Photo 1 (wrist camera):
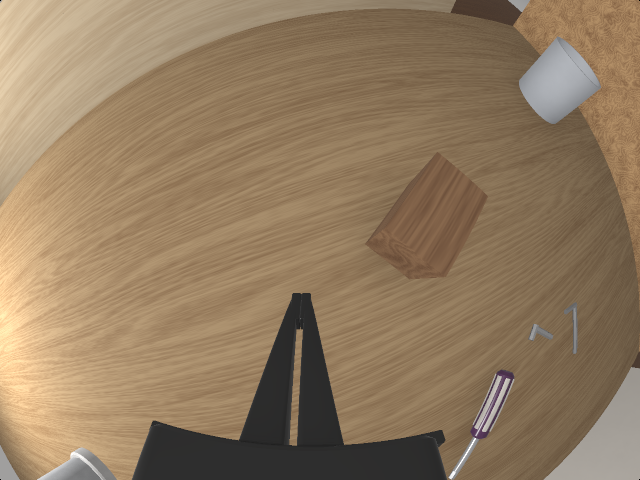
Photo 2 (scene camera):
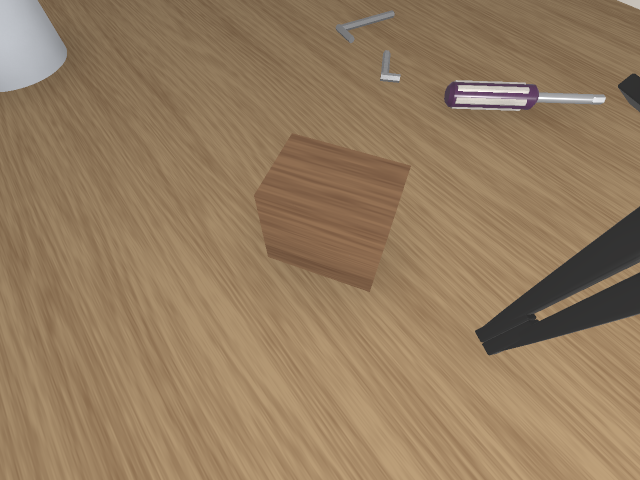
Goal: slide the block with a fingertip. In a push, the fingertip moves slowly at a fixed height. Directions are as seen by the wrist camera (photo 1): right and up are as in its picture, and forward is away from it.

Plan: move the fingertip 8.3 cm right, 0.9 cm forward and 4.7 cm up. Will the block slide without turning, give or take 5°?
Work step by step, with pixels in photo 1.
The push goes from (301, 298) to (415, 230).
In photo 1, it goes mostly right.
The center of mass is at (424, 221). Projected to the push's height, it's at (416, 226).
The push's line passes through the center of mass.
Pushing right, through the center of mass, slides it with almost no turn.
Answer: Yes
